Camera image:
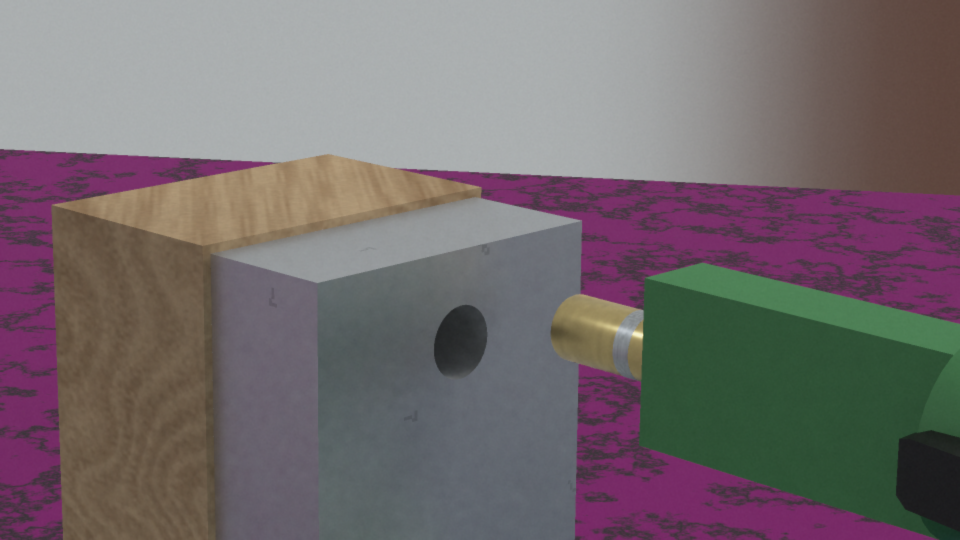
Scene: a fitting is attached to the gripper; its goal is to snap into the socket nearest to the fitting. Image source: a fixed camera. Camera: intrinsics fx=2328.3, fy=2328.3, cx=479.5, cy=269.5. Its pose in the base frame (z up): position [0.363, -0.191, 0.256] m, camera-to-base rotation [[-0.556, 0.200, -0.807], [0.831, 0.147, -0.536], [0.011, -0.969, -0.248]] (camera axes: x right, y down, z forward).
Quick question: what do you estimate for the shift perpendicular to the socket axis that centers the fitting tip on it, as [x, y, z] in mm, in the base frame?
[6.4, -1.2, -2.0]

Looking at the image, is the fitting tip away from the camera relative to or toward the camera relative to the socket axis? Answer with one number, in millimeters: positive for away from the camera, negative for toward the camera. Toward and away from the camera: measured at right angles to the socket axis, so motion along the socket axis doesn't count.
5.3

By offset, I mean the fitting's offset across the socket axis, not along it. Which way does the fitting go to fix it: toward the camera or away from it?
Toward the camera, 5.3 mm.

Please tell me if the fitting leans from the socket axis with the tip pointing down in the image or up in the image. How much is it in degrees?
0°

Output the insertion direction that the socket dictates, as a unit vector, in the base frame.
[-0.18, -0.98, 0.00]

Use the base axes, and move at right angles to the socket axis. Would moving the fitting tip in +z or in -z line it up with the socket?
-z

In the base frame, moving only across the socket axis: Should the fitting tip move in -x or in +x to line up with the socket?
+x
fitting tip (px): (572, 326)
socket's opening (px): (460, 342)
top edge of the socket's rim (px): (470, 305)
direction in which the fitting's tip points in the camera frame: [-0.71, -0.19, 0.68]
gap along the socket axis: 8.4 mm
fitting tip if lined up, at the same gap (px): (525, 360)
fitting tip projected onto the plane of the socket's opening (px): (507, 309)
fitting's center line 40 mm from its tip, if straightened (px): (930, 420)
